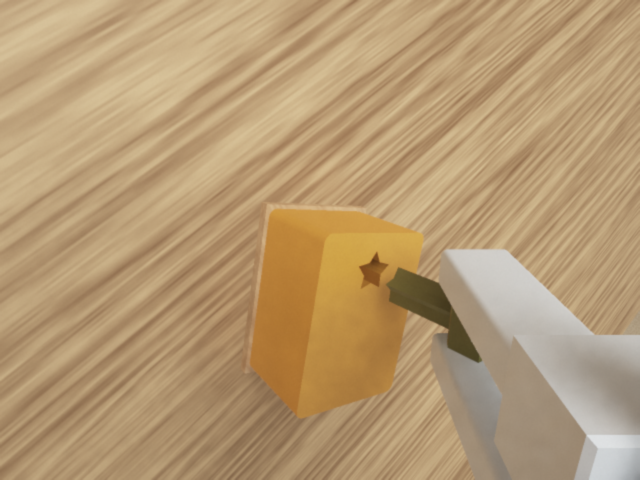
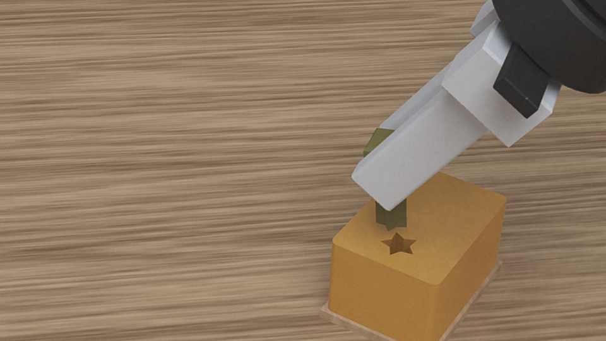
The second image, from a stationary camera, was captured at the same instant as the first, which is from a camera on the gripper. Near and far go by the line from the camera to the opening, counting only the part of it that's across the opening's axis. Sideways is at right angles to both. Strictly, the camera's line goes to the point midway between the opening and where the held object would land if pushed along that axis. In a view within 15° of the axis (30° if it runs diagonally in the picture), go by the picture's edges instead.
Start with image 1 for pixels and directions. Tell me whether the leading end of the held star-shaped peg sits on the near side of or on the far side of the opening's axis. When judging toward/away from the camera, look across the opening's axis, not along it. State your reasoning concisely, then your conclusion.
Image 1: tip at (396, 284), opening at (373, 271)
Image 2: tip at (392, 222), opening at (399, 244)
Let g be the gap along the axis, d the offset away from image 1's camera, and s the offset downward in image 1
s ≈ 0.2 mm
In image 1 it looks 9.7 mm out along the axis: 0.74 g + 0.67 d = 9.7
In image 2 it looks -3.6 mm across the axis (right is positive): -0.7 d + 0.72 s = -3.6
Solving: g = 8.3 mm, d = 5.3 mm
=> far side

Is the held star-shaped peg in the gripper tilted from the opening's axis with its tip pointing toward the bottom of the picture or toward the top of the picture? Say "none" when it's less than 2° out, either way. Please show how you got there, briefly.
Tip at (396, 284)
20 mm back along its center line: (444, 304)
If it were straight, that would be at (440, 305)
The difference has a component of 2.8 px toward the top of the picture
At about 3.04 px/mm, that's 2.8 / 3.04 = 0.9 mm
Its back end leans asin(0.9 / 20) = 3° that way, so its tip points toward the bottom of the picture
=> down

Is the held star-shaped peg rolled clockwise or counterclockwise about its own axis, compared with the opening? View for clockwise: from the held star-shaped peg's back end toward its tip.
counterclockwise
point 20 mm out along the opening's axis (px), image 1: (413, 291)
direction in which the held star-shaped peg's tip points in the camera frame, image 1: [-0.67, -0.27, 0.70]
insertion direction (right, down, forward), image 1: [-0.58, -0.28, 0.76]
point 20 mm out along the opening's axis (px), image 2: (403, 205)
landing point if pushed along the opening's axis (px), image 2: (391, 237)
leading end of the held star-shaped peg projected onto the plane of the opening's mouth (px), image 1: (381, 276)

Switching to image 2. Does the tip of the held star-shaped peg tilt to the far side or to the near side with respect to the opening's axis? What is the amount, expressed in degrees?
2° to the near side
